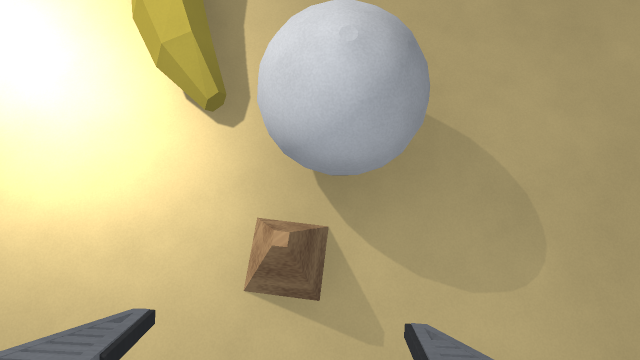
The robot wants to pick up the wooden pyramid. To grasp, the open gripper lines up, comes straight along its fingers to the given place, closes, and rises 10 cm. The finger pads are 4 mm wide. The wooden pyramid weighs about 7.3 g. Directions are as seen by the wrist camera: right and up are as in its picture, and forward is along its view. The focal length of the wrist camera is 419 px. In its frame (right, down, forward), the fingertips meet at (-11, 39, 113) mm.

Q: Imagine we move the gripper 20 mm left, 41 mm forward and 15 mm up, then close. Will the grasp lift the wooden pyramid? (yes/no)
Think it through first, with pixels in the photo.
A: Open fingertips: (146, 238) and (328, 248)
Their height above the table: 17 mm
Way in: clear.
The fingers overlap it by 15 mm from their tips.
Width at the pads: 17 mm
Once gripped, the pads press on it about 20° from head-on.
Weight: about 7.3 g
Center of mass: (285, 252)
The pads can hold that.
Answer: yes
